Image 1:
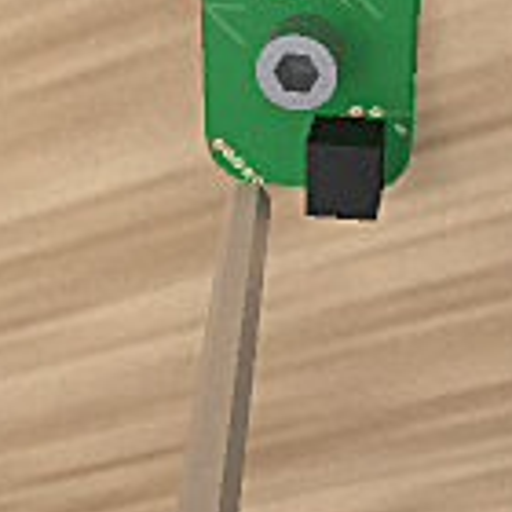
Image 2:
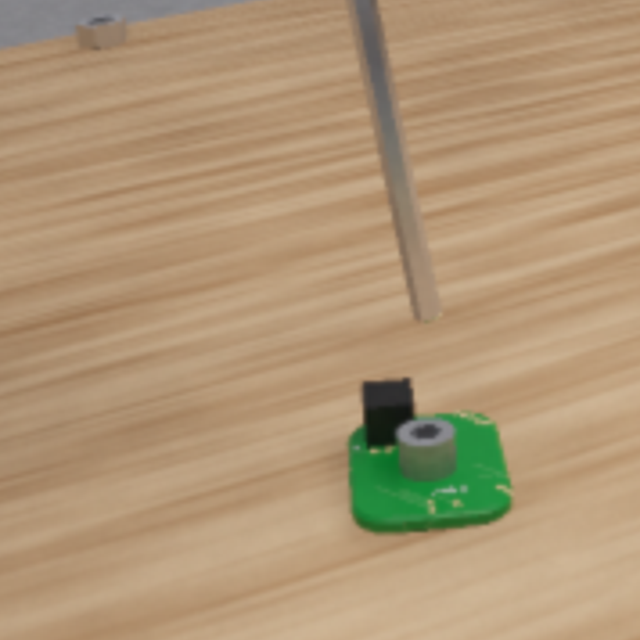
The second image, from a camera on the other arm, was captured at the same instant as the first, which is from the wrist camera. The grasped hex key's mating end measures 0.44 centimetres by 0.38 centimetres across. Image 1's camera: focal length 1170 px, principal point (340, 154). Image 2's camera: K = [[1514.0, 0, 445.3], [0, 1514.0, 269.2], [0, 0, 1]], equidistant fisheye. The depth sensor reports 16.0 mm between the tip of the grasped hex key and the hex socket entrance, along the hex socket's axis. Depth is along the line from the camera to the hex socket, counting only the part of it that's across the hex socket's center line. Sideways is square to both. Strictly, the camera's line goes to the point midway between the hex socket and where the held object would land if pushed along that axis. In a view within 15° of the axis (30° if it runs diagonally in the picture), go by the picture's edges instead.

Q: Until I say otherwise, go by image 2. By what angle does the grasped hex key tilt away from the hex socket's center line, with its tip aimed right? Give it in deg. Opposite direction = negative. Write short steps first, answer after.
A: Tip at (428, 317)
30 mm back along its center line: (388, 125)
If it were straight, that would be at (414, 125)
The difference has a component of 26.0 px left
At about 6.98 px/mm, that's 26.0 / 6.98 = 3.7 mm
Its back end leans asin(3.7 / 30) = 7° that way, so its tip points right
=> 7

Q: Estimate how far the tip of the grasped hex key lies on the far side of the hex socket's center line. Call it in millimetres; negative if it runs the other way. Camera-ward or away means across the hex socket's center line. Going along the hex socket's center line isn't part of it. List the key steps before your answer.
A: Image 2: tip at (428, 317), hex socket at (425, 431)
Image 1: tip at (249, 198), hex socket at (296, 73)
Let g be the gap along the axis, d the offset away from image 2's camera, and s the offset to the right in image 2
s ≈ 1.7 mm
In image 2 it looks 17.1 mm out along the axis: 0.88 g + 0.48 d = 17.1
In image 1 it looks 12.9 mm out along the axis: 0.44 g + 0.86 d + 0.28 s = 12.9
Solving: g = 16.0 mm, d = 6.2 mm
=> 6.2

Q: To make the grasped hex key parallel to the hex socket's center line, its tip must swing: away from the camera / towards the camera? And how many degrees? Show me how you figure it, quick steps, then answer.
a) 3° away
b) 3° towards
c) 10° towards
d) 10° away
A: Tip at (428, 317)
30 mm back along its center line: (388, 125)
If it were straight, that would be at (414, 125)
The difference has a component of 3.7 px away from the camera
At about 2.03 px/mm, that's 3.7 / 2.03 = 1.8 mm
Its back end leans asin(1.8 / 30) = 3° that way, so its tip points towards the camera
=> a

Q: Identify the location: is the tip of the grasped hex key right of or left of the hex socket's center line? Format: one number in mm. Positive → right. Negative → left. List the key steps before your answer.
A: Tip at (428, 317), hex socket at (425, 431)
Gap along the axis ≈ 16.0 mm
Pushed straight in, it lands at (435, 411)
Its miss has a component of 11.3 px right
Scale that way ≈ 6.56 px/mm
Offset = 11.3 / 6.56 = 1.7 mm
=> 1.7

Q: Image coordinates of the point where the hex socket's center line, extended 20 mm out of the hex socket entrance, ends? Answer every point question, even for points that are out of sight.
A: (416, 311)

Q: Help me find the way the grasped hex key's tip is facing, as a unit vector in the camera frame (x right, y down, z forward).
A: [0.19, 0.93, 0.32]

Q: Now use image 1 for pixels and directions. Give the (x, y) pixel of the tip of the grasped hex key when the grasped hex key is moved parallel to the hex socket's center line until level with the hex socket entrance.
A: (278, 124)

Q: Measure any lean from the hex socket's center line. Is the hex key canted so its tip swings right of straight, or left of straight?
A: Left

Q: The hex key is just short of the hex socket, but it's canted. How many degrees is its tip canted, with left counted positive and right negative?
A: +8°
